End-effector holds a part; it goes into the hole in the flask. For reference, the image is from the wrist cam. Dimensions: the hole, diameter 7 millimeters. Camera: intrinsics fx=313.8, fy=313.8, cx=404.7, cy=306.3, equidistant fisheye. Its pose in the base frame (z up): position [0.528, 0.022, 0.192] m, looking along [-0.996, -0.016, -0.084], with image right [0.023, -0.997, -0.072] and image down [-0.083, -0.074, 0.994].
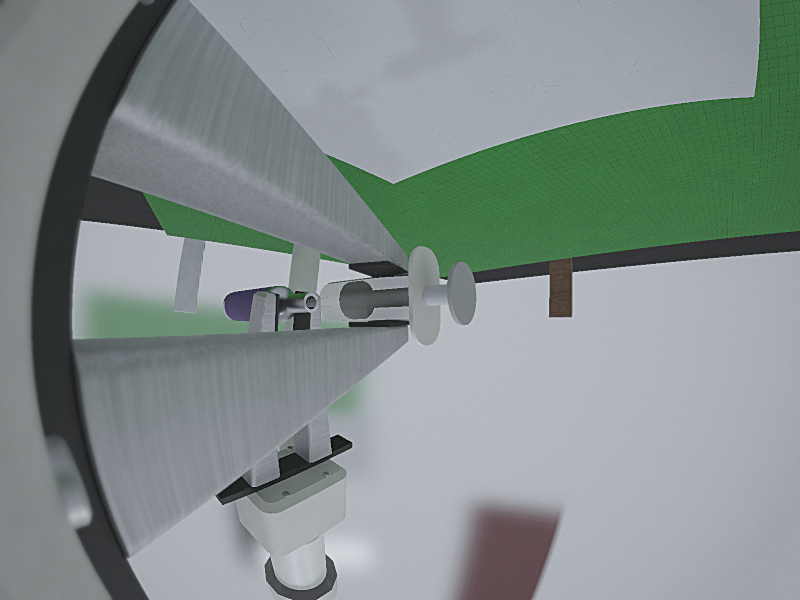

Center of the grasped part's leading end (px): (309, 303)
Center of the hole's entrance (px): (311, 302)
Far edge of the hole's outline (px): (316, 302)
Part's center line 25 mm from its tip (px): (343, 301)
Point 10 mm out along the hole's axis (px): (323, 302)
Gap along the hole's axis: 2.9 mm
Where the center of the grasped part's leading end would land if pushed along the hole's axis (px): (305, 303)
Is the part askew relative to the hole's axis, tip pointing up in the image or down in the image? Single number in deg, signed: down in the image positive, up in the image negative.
1
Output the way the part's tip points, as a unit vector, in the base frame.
[-0.58, 0.81, 0.05]
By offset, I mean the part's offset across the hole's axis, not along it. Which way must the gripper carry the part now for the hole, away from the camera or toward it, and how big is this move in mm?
Away from the camera, 3.6 mm.
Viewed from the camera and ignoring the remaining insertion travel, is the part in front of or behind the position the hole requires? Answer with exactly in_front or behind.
in_front
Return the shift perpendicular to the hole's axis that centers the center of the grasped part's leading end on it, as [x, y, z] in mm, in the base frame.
[-2.8, -2.0, -1.0]
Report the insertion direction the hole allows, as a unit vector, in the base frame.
[-0.59, 0.81, 0.03]
